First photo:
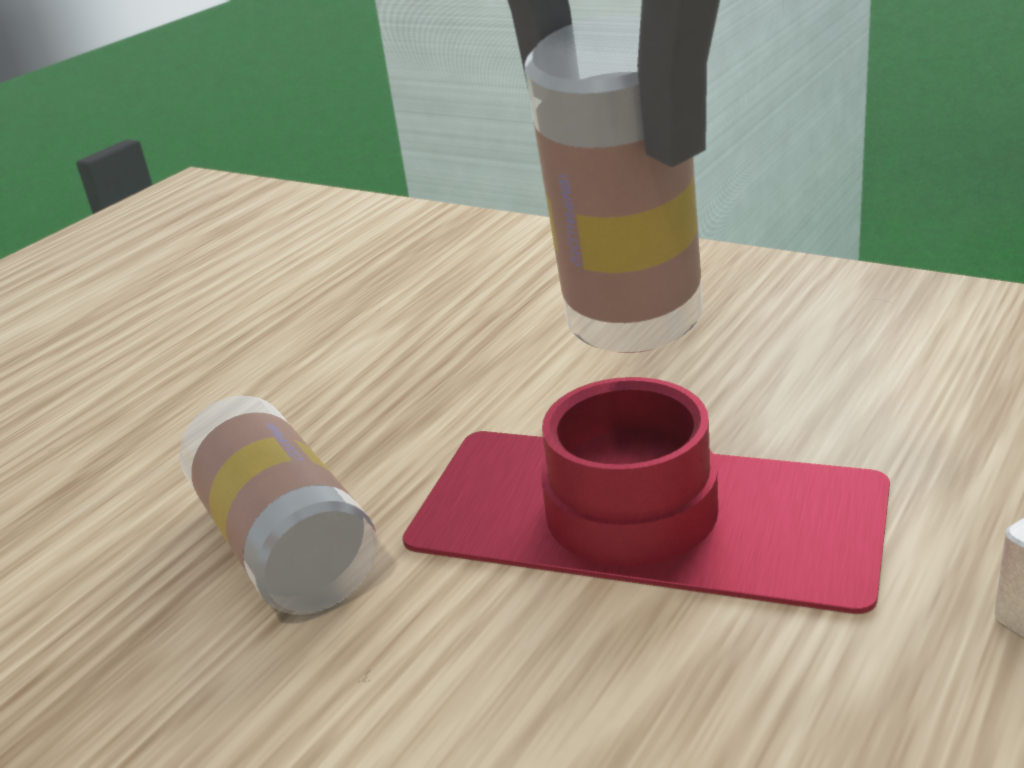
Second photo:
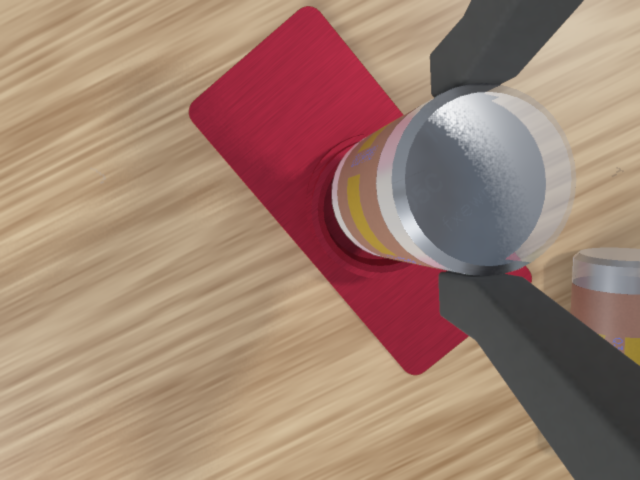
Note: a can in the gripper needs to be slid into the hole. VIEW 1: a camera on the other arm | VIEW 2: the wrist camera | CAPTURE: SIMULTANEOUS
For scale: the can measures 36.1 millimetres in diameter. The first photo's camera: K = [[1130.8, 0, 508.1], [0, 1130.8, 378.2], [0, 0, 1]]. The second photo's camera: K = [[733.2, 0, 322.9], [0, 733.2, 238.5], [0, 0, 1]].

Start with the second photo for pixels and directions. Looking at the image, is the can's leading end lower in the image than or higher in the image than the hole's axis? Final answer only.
higher
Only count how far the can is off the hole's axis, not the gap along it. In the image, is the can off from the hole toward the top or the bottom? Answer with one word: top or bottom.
top
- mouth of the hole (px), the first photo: [624, 420]
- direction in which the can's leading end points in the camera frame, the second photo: [-0.14, -0.02, 0.99]
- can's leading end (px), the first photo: [634, 314]
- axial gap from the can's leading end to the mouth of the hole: 37.3 mm
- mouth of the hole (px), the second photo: [381, 209]
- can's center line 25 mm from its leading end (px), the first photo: [625, 235]
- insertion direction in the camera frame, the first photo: [0.12, 0.85, 0.51]
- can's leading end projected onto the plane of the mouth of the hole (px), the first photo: [642, 431]
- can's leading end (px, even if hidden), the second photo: [393, 194]
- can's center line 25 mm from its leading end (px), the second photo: [416, 191]
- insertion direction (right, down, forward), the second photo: [-0.02, -0.14, 0.99]
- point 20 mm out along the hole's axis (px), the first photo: [619, 360]
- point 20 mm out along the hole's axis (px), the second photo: [388, 215]
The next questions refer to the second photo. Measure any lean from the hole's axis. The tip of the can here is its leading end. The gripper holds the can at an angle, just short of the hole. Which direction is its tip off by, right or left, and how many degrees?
Left, 7 degrees
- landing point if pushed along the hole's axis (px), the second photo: [380, 186]
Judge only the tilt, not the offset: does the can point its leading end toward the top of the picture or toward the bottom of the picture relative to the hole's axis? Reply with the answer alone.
down
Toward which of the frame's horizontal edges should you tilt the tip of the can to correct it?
Toward the top edge
